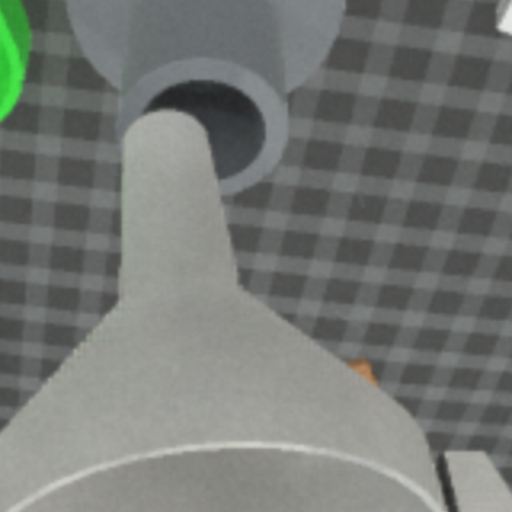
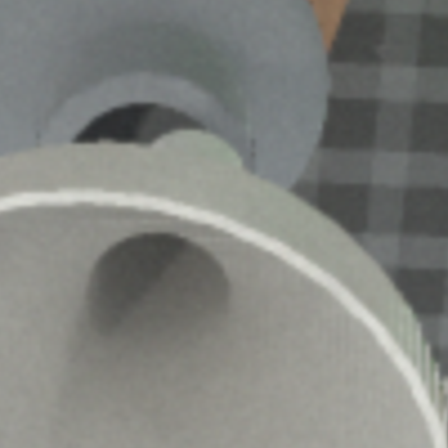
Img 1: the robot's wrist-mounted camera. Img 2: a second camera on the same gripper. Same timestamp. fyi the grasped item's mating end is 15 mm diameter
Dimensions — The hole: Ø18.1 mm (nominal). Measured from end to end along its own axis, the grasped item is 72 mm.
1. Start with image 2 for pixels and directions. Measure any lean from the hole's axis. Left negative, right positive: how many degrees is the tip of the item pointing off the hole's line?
6°
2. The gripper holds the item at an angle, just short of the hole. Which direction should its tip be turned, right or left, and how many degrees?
Left, 6 degrees
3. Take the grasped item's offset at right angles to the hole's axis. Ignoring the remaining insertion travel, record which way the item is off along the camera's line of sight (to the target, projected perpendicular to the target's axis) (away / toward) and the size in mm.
Toward, 0.8 mm
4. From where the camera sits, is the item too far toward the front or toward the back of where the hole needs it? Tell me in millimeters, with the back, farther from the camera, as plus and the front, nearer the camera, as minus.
-0.8 mm
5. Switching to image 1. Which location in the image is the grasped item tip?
(165, 144)
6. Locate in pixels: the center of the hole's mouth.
(202, 132)
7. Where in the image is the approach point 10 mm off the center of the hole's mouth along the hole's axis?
(201, 176)
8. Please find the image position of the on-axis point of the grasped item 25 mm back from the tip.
(177, 267)
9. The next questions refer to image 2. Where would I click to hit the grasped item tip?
(190, 183)
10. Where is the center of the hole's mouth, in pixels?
(143, 182)
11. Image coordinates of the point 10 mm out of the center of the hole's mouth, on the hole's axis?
(142, 214)
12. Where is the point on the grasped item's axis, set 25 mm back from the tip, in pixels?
(167, 270)
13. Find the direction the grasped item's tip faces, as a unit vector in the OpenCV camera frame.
[0.15, -0.21, 0.97]
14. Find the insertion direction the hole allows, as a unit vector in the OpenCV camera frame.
[0.04, -0.22, 0.98]
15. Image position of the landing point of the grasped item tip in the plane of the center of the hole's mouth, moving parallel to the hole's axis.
(190, 175)
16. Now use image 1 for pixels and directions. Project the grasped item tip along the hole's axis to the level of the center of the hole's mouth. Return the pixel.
(166, 134)
